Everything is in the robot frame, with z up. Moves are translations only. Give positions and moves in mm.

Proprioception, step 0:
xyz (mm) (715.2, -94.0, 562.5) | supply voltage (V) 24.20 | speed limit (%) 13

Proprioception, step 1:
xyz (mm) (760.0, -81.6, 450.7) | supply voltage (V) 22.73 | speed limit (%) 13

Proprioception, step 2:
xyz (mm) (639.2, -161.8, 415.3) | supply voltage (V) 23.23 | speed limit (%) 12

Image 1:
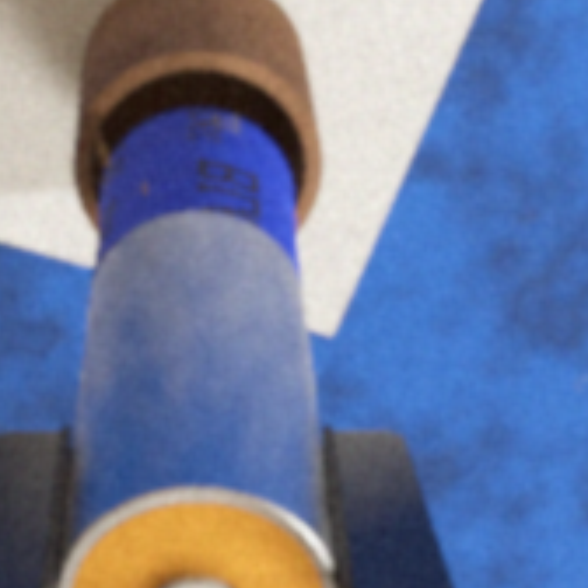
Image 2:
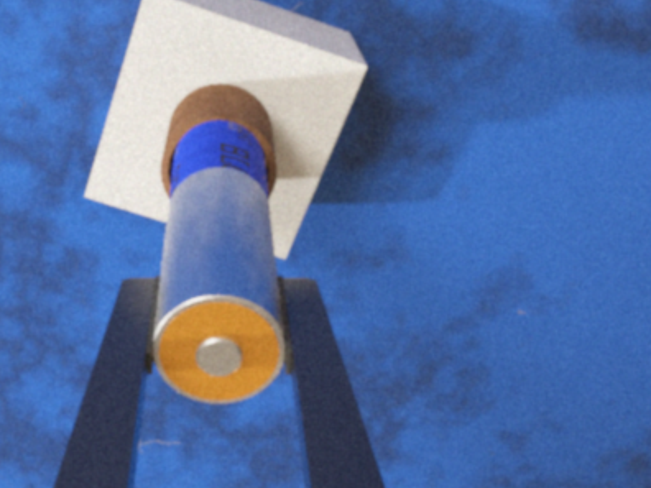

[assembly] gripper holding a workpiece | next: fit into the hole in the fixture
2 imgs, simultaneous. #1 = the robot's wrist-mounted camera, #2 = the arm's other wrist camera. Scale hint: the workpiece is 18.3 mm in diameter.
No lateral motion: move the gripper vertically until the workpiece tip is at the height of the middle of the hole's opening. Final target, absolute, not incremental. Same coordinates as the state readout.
(639.2, -161.8, 414.8)
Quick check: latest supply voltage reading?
23.23 V
